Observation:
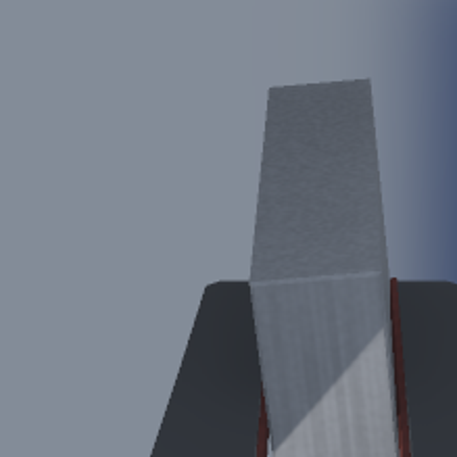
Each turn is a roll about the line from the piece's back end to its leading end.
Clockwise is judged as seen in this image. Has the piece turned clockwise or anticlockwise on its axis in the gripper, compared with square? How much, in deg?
anticlockwise, 6 degrees

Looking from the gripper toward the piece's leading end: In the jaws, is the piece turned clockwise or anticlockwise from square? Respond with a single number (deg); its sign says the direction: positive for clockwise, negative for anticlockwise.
-6

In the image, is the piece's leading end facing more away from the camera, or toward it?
away

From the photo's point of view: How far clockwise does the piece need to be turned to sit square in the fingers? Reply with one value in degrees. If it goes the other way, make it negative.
6
